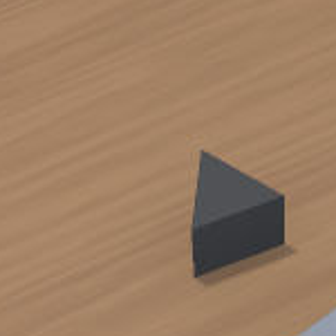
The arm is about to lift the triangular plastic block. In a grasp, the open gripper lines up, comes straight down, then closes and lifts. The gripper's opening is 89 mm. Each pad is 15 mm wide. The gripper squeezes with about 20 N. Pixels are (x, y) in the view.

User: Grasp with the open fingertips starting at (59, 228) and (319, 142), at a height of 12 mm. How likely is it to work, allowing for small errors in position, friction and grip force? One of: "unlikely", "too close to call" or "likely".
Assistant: too close to call
